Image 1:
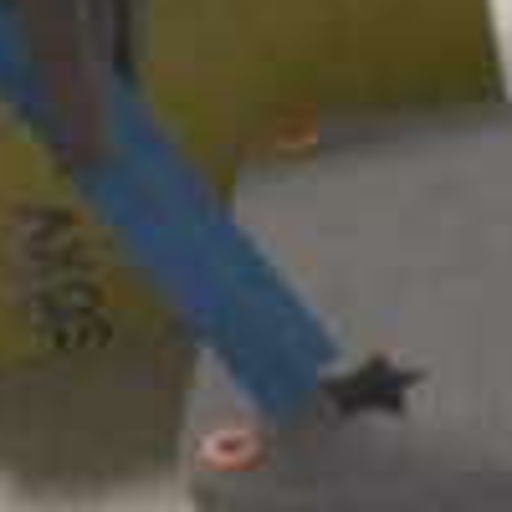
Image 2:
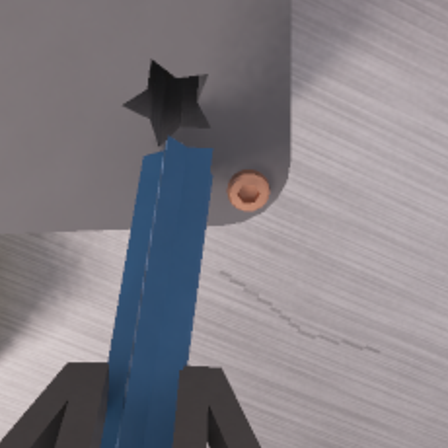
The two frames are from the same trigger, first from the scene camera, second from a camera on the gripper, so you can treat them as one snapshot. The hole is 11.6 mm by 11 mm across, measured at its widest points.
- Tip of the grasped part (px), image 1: [299, 382]
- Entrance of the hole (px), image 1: [371, 388]
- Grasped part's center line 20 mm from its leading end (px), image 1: [168, 221]
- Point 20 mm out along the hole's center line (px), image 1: [333, 213]
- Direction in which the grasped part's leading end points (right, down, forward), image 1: [0.53, 0.75, 0.40]
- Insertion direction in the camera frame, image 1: [0.08, 0.81, 0.58]
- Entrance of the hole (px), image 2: [170, 103]
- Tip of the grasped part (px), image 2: [182, 158]
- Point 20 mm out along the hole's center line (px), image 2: [162, 179]
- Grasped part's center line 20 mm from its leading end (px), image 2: [160, 298]
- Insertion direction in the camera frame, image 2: [0.02, -0.59, 0.80]
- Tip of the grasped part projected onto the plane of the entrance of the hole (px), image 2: [182, 150]
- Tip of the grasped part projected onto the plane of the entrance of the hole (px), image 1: [303, 401]
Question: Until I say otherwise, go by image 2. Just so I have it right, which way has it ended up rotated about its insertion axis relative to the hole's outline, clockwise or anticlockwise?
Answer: Clockwise
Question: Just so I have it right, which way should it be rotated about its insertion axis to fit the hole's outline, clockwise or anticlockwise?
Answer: Anticlockwise
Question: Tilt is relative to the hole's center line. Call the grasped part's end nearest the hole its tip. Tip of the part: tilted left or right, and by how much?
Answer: Right by 3°
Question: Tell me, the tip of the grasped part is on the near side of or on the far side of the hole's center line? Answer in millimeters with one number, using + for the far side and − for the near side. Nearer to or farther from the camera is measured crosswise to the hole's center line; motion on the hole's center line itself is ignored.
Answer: 6.1
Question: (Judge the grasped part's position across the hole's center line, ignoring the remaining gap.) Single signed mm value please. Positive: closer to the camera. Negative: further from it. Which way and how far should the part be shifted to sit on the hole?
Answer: 6.1
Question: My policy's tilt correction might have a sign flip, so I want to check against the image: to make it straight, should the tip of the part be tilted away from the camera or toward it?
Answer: The tip should be tilted away from the camera.
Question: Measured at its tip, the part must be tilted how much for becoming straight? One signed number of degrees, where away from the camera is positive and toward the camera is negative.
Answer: +28°
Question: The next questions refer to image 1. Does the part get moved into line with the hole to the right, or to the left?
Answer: right
